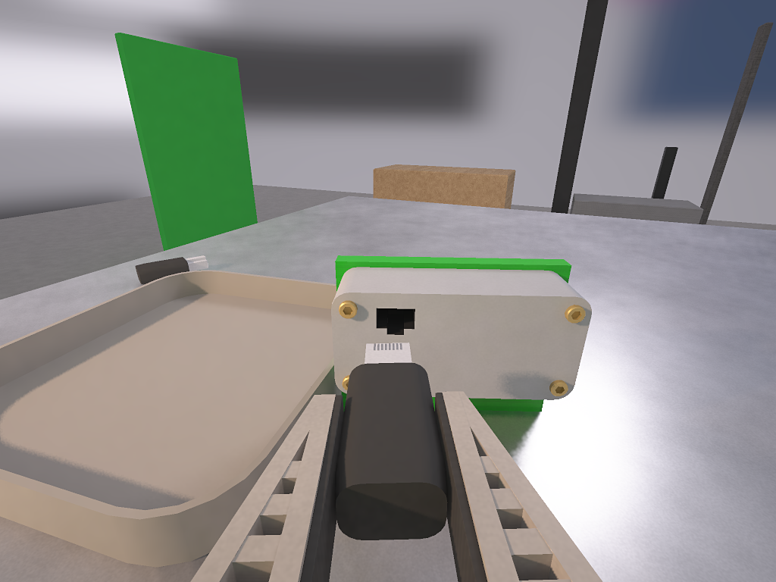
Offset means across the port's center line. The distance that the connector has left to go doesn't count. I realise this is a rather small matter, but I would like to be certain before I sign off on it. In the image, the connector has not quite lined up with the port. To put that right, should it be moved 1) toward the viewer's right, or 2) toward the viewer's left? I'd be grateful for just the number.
1
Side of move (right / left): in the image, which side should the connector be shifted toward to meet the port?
Right
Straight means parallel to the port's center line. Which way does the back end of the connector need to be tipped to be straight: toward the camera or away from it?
The back end needs to be tipped away from the camera.
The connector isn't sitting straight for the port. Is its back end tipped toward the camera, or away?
Toward
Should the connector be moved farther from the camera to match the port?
No
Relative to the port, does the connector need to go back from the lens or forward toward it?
Forward toward the lens, 1 mm.
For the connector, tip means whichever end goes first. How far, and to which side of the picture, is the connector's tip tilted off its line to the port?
2° to the left
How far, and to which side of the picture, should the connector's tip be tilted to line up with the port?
2° to the right
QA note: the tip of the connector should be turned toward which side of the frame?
Right
